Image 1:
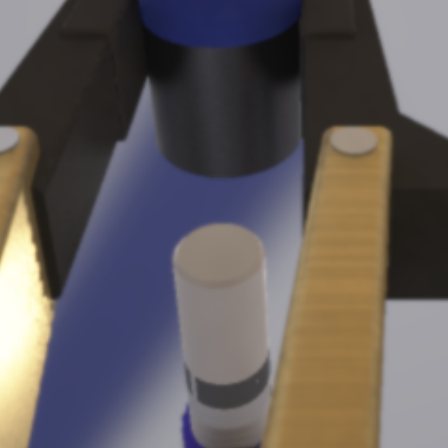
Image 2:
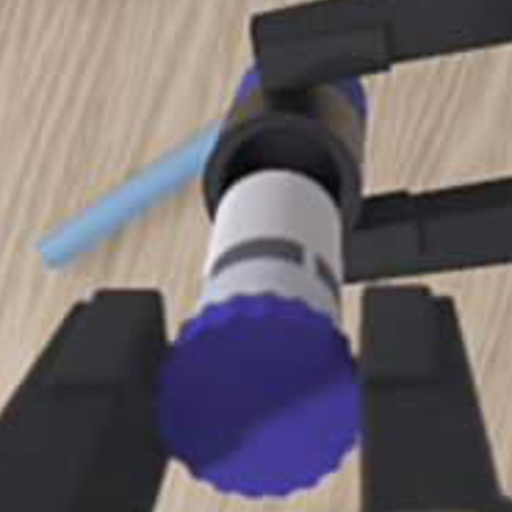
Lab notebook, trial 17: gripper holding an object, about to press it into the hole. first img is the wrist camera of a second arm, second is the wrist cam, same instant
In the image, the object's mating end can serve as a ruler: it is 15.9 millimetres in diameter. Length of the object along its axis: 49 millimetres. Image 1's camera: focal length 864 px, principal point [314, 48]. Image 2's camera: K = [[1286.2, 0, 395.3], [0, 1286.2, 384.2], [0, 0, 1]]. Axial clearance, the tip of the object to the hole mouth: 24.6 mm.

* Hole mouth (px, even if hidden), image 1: [229, 130]
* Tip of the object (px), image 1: [218, 251]
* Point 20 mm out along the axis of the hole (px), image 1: [235, 223]
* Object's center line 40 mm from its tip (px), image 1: [230, 405]
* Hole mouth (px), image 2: [282, 191]
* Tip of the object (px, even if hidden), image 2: [278, 228]
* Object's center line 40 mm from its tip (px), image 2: [263, 366]
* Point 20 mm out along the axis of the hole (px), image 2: [271, 240]
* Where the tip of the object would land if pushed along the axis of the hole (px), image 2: [291, 169]
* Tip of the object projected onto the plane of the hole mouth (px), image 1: [209, 137]
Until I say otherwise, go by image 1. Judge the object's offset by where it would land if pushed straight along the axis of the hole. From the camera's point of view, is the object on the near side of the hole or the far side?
The near side.
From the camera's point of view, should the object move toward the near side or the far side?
Toward the far side.
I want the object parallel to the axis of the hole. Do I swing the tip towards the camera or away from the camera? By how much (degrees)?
Towards, 2.3 degrees
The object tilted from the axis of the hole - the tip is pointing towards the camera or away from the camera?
Away
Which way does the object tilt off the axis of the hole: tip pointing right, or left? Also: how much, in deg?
Right, 0.1 degrees
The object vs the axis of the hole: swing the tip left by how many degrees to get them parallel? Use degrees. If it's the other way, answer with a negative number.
0.1
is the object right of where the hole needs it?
no
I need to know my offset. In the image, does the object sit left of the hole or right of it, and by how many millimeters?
Left of it, 3.3 mm
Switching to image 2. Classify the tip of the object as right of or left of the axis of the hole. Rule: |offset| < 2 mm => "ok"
ok
